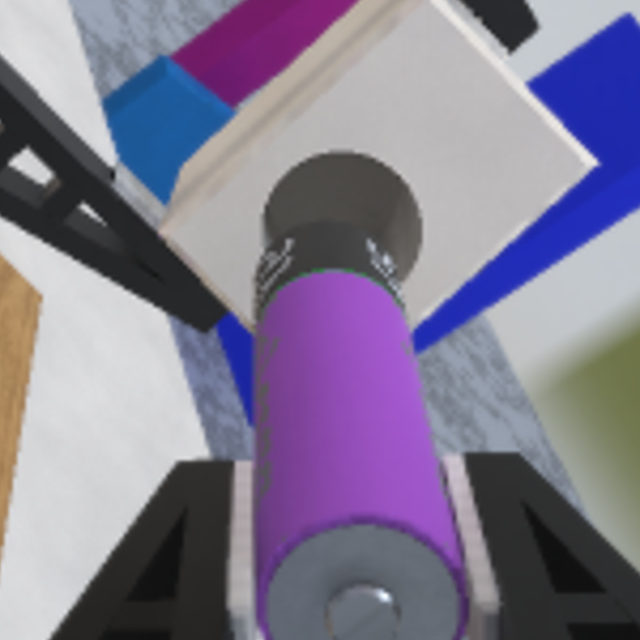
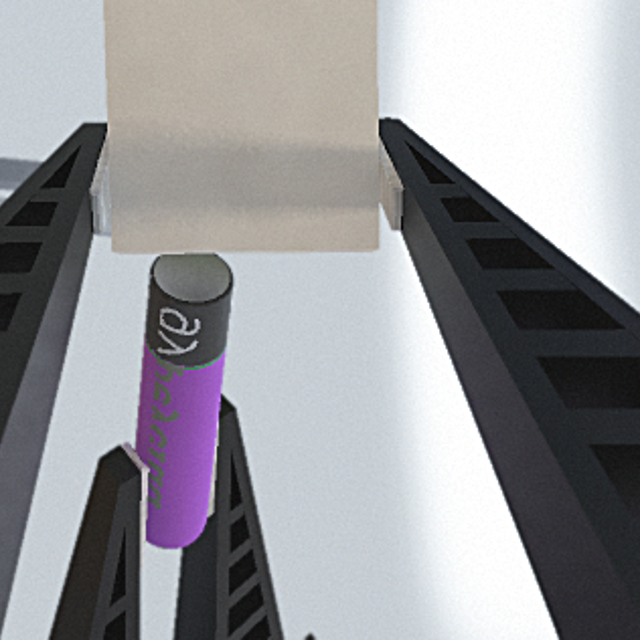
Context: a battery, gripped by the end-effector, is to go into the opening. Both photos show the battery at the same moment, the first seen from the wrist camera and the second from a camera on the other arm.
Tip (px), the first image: (325, 285)
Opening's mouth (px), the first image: (341, 230)
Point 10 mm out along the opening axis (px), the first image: (346, 252)
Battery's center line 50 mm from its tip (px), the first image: (362, 610)
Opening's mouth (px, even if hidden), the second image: (212, 214)
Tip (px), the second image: (191, 273)
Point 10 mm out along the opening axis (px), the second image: (213, 272)
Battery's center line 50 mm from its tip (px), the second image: (168, 508)
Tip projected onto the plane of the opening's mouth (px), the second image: (190, 212)
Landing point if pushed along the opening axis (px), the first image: (322, 260)
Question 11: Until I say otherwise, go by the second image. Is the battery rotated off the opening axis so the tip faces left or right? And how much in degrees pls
Right, 6°
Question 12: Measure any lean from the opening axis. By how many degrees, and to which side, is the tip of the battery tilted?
6° to the right
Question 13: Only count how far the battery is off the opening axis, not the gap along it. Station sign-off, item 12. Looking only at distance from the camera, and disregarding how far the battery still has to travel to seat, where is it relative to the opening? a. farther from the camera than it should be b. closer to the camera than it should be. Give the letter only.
a
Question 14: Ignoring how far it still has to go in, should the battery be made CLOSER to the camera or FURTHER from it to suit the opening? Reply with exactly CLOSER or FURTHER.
CLOSER
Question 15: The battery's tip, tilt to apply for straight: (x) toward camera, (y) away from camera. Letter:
y
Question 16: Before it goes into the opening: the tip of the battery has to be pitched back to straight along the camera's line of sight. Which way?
Away from the lens
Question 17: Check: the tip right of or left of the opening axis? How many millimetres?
Left, 3.7 mm
